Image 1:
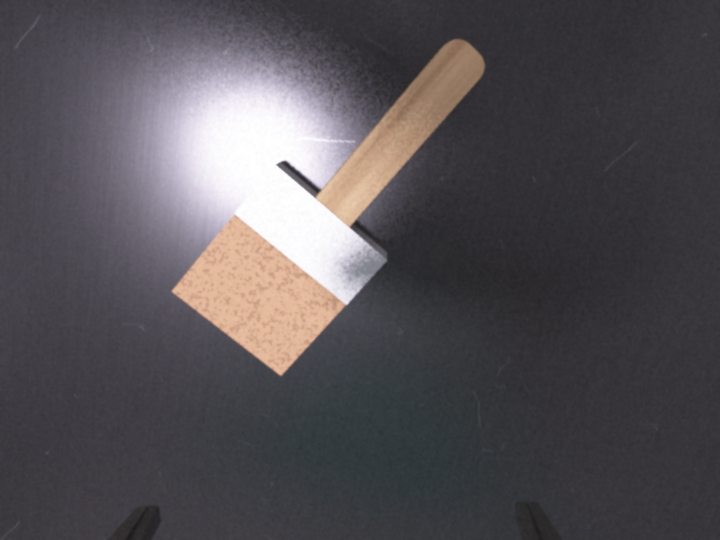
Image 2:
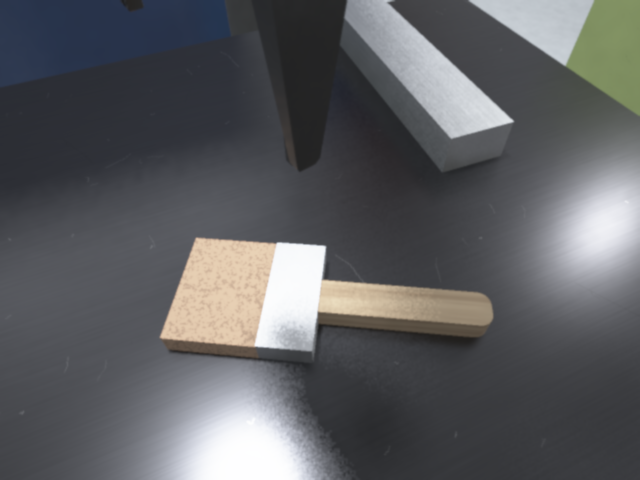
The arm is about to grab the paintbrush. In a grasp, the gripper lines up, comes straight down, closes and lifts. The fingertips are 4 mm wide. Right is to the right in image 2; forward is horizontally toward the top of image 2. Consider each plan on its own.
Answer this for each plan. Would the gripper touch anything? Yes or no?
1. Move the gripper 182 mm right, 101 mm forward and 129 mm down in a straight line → No
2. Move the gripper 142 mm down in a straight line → Yes
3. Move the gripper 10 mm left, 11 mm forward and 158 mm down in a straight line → Yes
